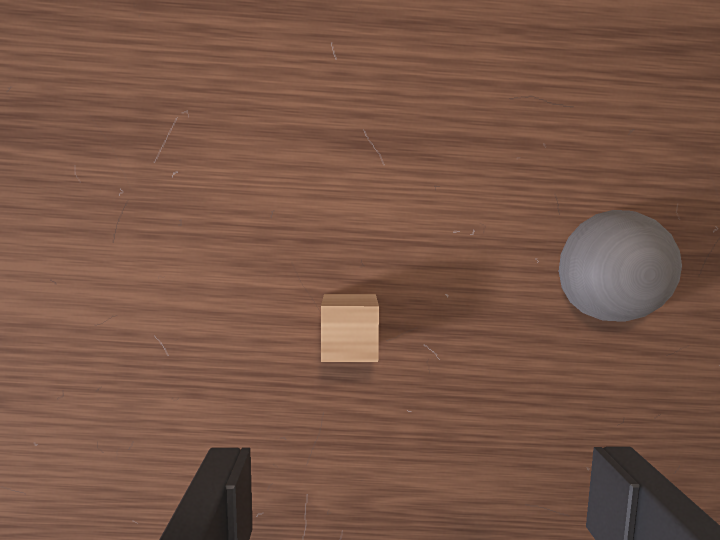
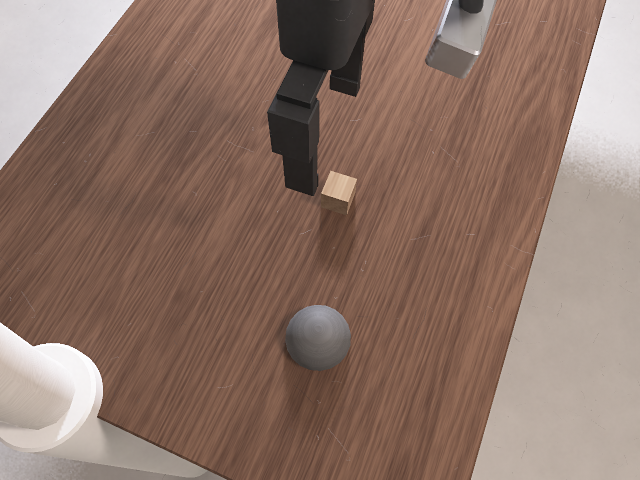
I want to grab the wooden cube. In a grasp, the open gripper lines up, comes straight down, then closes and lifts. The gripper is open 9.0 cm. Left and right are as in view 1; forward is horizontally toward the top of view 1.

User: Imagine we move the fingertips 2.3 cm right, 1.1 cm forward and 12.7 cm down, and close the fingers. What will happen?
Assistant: A finger hits the wooden cube on the way in.

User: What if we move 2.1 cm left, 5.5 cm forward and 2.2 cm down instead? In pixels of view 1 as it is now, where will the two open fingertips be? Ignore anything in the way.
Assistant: (187, 268) and (494, 271)

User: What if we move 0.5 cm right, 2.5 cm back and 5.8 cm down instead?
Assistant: (297, 454) and (521, 454)
